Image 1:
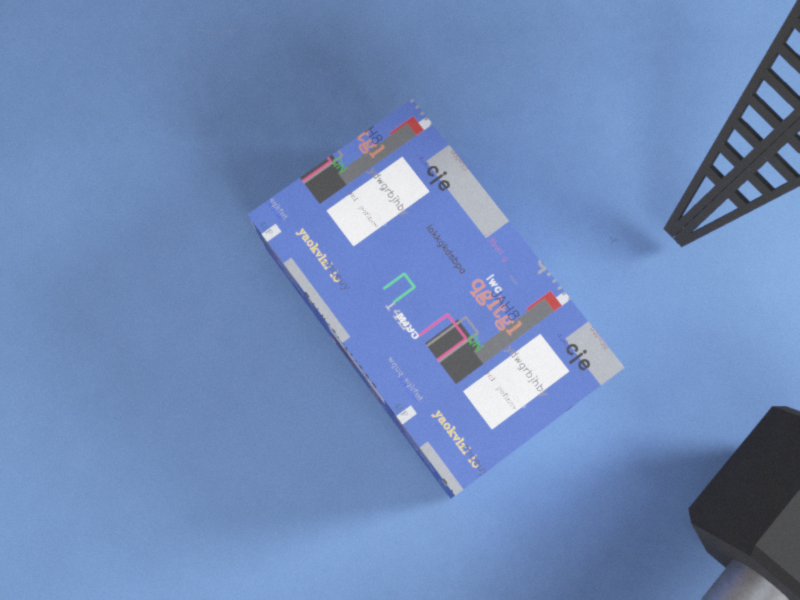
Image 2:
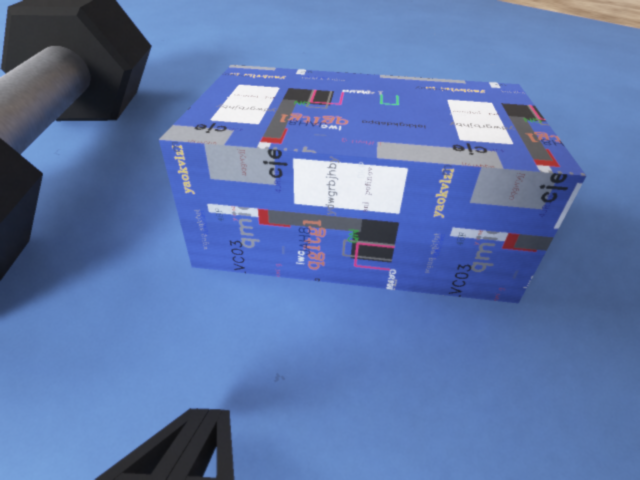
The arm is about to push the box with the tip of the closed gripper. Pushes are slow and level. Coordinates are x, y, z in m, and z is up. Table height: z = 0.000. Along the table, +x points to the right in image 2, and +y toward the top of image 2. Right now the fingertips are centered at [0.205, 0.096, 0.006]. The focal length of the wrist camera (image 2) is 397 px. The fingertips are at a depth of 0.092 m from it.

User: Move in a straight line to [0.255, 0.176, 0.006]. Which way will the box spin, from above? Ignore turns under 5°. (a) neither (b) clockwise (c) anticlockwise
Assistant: c

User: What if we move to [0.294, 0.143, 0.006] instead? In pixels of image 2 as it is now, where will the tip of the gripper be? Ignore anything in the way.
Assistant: [515, 279]
